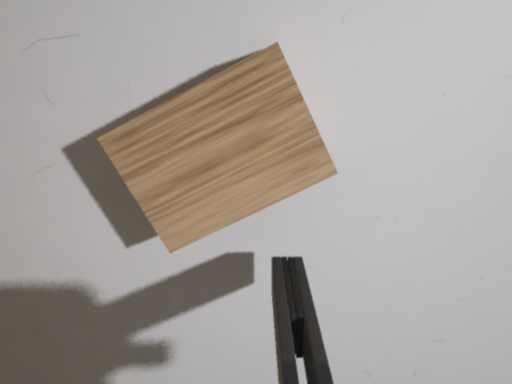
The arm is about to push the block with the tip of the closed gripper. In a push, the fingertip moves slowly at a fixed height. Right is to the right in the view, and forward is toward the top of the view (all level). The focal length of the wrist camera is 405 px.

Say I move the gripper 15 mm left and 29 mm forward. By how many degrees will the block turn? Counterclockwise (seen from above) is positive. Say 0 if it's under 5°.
0
